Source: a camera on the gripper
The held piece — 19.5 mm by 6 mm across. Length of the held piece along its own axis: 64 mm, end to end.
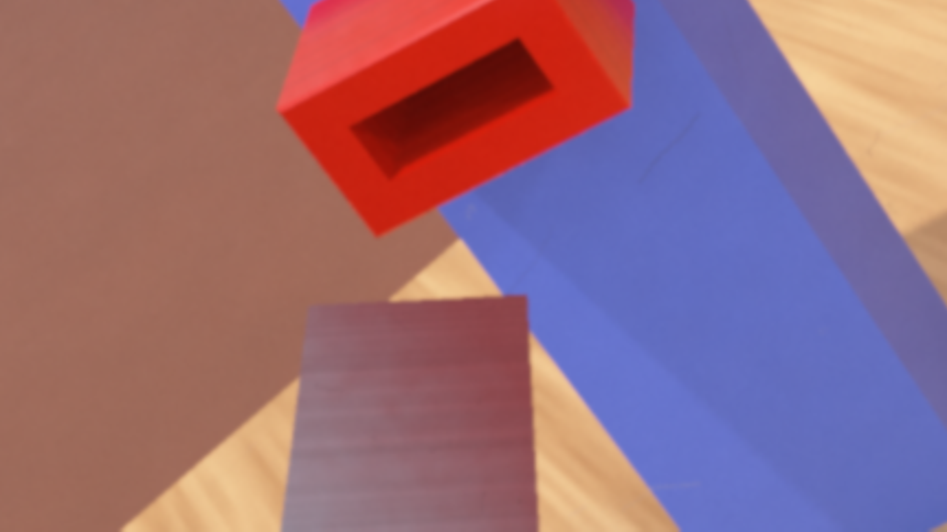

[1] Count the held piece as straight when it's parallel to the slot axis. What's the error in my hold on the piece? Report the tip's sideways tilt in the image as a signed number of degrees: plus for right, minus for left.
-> -5°
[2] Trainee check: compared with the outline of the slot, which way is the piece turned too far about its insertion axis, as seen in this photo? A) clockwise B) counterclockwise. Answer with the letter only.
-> A
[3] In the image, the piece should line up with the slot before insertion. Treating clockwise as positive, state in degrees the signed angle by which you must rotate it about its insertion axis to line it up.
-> -31°
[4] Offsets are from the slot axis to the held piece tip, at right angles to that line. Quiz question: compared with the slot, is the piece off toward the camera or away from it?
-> Away from it
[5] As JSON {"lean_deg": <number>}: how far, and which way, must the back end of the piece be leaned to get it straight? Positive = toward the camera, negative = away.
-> {"lean_deg": -4}
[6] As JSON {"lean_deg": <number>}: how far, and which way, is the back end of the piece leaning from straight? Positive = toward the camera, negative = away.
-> {"lean_deg": 4}
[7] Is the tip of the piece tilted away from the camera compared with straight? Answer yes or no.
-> yes
